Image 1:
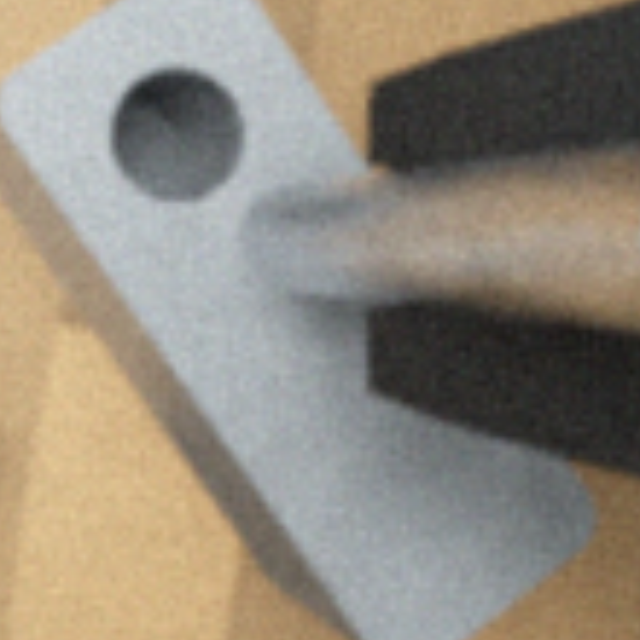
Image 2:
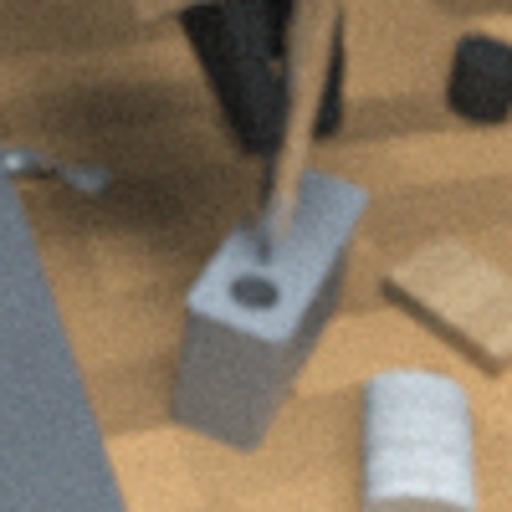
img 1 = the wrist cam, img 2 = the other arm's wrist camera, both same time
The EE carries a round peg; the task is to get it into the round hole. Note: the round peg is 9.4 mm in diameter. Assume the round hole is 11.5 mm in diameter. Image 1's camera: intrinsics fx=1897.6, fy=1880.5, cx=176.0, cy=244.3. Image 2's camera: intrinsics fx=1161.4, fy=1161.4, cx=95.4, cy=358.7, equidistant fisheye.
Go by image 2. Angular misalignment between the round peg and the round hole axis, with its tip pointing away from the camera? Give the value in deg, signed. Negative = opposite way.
0

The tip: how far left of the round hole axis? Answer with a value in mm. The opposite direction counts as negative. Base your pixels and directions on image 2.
-0.1

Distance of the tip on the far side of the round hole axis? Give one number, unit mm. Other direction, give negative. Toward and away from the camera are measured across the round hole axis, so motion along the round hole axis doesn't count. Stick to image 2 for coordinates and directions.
13.0

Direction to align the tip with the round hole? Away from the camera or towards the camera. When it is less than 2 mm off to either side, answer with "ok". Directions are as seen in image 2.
Towards

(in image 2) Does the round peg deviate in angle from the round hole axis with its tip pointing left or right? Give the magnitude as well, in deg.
0 deg
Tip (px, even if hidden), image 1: (291, 237)
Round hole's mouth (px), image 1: (177, 135)
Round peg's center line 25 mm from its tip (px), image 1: (380, 237)
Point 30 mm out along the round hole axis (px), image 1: (265, 111)
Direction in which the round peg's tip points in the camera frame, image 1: [-0.20, 0.00, 0.98]
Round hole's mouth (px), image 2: (254, 292)
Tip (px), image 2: (263, 254)
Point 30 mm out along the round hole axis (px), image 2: (277, 185)
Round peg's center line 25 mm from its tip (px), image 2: (282, 167)
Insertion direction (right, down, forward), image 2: [-0.07, 0.68, 0.73]
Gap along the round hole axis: 0.2 mm
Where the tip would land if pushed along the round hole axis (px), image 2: (263, 255)
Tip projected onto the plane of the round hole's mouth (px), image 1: (290, 237)
